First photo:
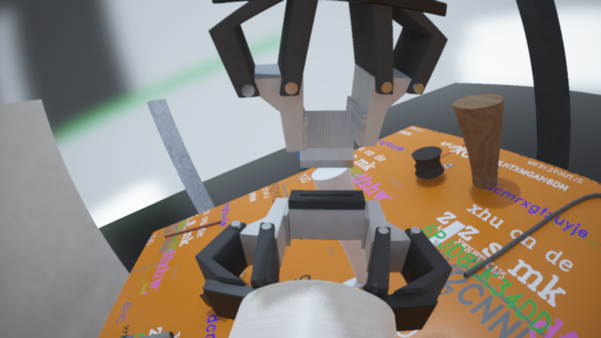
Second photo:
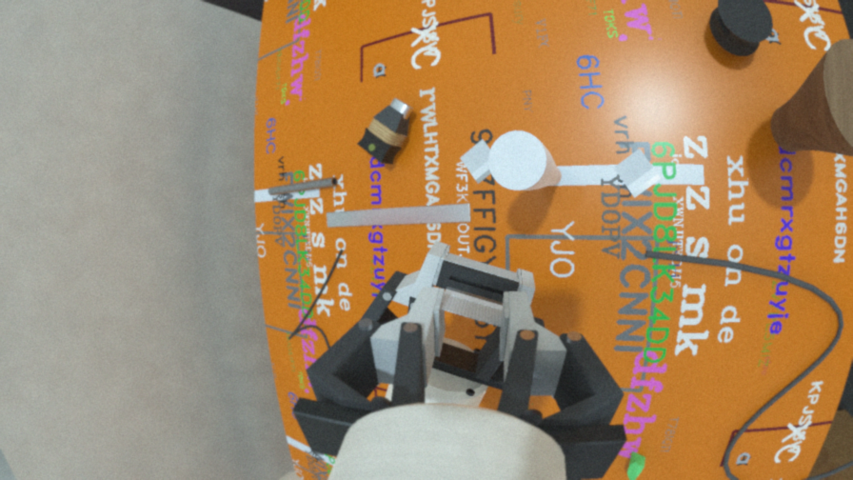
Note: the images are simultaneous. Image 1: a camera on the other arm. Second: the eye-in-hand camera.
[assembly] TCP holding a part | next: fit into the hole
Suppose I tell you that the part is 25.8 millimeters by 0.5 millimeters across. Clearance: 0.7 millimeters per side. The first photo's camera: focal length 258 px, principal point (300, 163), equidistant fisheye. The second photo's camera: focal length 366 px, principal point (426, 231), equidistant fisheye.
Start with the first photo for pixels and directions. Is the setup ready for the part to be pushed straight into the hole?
Yes. It's lined up and straight, so push it straight in.
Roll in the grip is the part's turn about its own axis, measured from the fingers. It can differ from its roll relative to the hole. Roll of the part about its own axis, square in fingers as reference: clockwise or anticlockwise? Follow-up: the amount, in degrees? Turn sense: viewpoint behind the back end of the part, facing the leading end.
clockwise, 14°
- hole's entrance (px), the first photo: (326, 195)
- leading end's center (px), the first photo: (326, 167)
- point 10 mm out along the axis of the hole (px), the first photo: (327, 176)
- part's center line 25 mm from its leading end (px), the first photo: (326, 116)
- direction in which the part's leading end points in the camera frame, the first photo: [0.03, 0.95, 0.31]
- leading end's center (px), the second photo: (475, 295)
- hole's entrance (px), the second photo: (477, 285)
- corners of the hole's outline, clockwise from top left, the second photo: (450, 275), (505, 292), (504, 295), (449, 279)
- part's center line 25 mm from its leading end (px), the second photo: (472, 315)
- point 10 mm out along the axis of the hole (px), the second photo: (476, 292)
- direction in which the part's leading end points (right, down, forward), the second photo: [0.18, -0.13, 0.98]
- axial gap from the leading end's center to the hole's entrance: 14.6 mm
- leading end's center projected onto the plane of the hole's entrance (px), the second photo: (476, 286)
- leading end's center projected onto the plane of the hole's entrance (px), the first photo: (326, 195)
